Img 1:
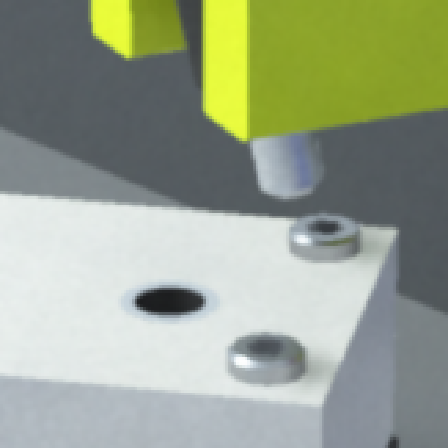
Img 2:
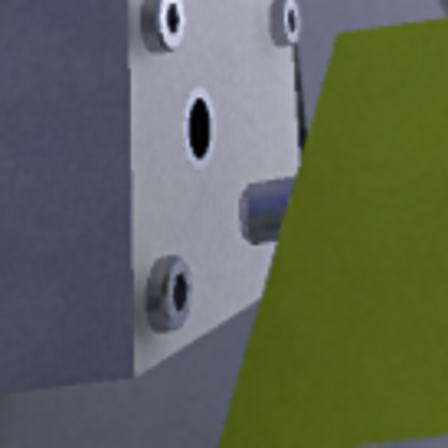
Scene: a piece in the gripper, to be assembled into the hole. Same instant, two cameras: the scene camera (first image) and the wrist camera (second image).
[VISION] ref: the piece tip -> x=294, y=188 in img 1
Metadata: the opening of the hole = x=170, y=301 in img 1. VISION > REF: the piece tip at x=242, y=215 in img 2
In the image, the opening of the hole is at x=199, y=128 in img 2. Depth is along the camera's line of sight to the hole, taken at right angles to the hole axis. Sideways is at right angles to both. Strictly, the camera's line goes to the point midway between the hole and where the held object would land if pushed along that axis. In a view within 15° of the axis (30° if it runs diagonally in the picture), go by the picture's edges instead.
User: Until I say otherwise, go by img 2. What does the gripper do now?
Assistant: Tilt the piece's tail end 2 degrees toward the bottom of the picture and 12 degrees nearer to the camera, pivoting on its tip. Shift the piece 8.6 mm toward the top of the picture and 8.4 mm further from the camera. Then guide it straight in.
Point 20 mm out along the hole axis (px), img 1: x=168, y=74
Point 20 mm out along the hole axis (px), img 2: x=383, y=103
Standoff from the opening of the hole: 7.6 mm
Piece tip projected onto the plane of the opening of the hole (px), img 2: x=165, y=225
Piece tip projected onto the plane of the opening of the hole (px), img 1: x=293, y=272

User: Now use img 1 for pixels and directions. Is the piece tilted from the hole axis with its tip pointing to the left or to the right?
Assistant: Right

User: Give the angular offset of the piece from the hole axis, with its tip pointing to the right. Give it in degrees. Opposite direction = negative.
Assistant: 12
